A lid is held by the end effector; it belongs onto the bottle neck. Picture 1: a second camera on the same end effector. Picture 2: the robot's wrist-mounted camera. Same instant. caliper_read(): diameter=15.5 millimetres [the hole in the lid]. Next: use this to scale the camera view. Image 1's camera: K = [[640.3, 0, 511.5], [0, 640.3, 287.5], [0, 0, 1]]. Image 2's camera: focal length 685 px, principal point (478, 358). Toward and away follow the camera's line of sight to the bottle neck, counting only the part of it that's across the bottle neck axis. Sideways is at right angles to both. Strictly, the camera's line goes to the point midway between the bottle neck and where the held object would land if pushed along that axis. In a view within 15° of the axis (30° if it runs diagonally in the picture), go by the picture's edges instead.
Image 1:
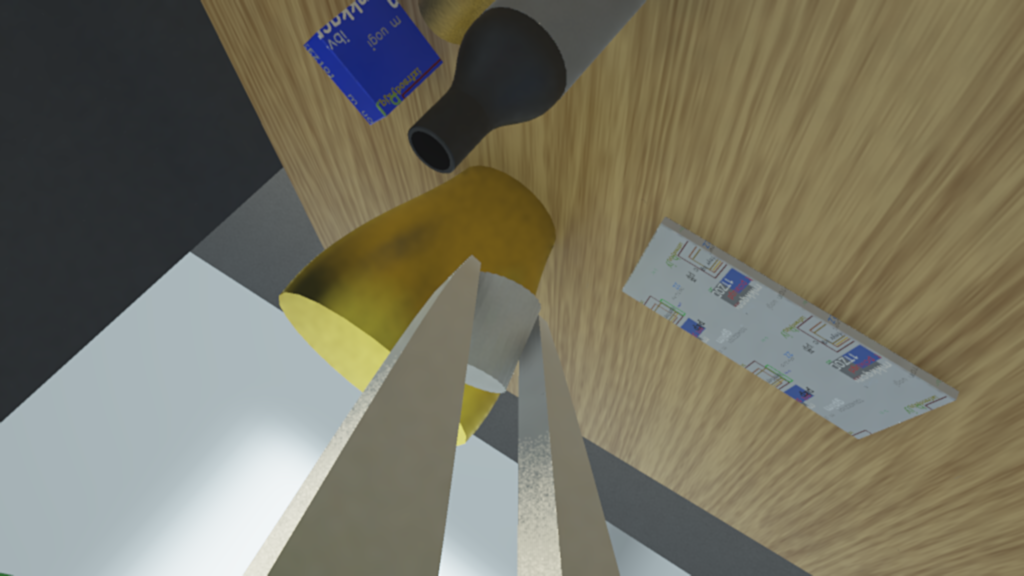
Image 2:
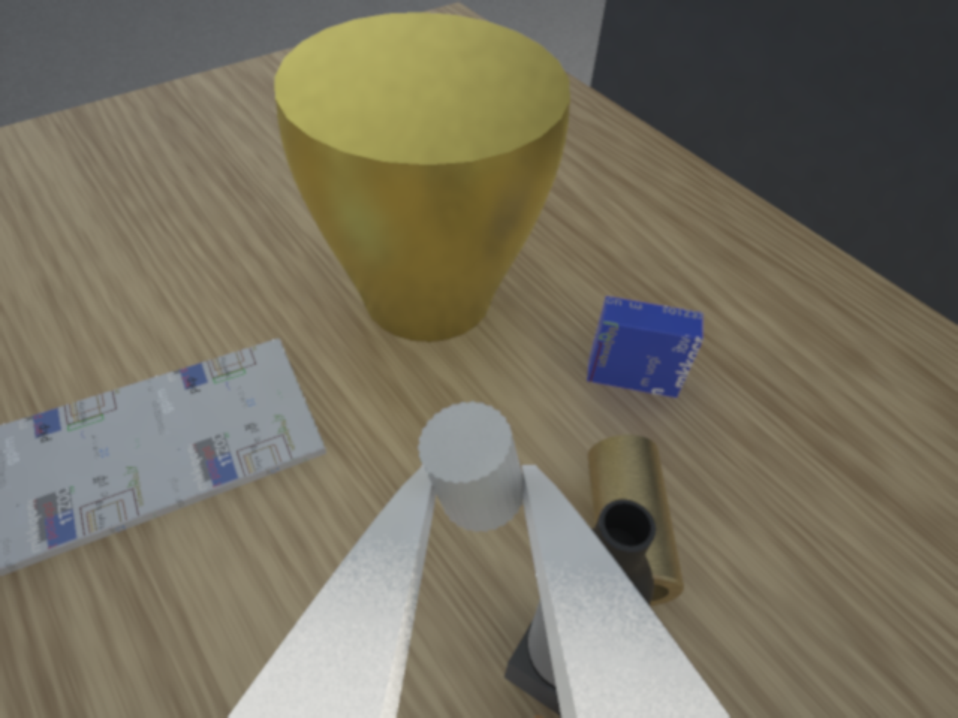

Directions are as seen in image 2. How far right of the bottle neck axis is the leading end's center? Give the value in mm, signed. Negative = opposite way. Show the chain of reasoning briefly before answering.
Leading end at (483, 492), bottle neck at (627, 524)
Gap along the axis ≈ 12.9 mm
Pushed straight on, it lands at (480, 517)
Its miss has a component of 143.3 px left
Scale that way ≈ 4.12 px/mm
Offset = 143.3 / 4.12 = 34.8 mm
Final answer: -34.8

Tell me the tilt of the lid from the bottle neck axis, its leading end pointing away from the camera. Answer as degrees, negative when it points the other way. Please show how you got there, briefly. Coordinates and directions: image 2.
Leading end at (483, 492)
20 mm back along its center line: (466, 446)
If it were straight, that would be at (487, 445)
The difference has a component of 6.2 px closer to the camera
At about 4.11 px/mm, that's 6.2 / 4.11 = 1.5 mm
Its tail end leans asin(1.5 / 20) = 4° that way, so its leading end points farther from the camera
Final answer: +4

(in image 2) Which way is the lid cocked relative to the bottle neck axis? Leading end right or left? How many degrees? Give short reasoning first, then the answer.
Leading end at (483, 492)
20 mm back along its center line: (466, 446)
If it were straight, that would be at (487, 445)
The difference has a component of 19.6 px left
At about 4.74 px/mm, that's 19.6 / 4.74 = 4.1 mm
Its tail end leans asin(4.1 / 20) = 12° that way, so its leading end points right
Final answer: right, 12°
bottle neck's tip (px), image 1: (430, 151)
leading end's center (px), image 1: (504, 293)
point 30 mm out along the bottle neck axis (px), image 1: (347, 236)
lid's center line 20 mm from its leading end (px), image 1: (471, 365)
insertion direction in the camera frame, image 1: [0.55, -0.72, 0.42]
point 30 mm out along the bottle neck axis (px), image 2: (657, 460)
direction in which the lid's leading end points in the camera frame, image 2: [0.18, 0.62, 0.76]
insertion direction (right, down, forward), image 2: [-0.05, 0.64, 0.77]
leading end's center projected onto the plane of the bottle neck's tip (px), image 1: (532, 256)
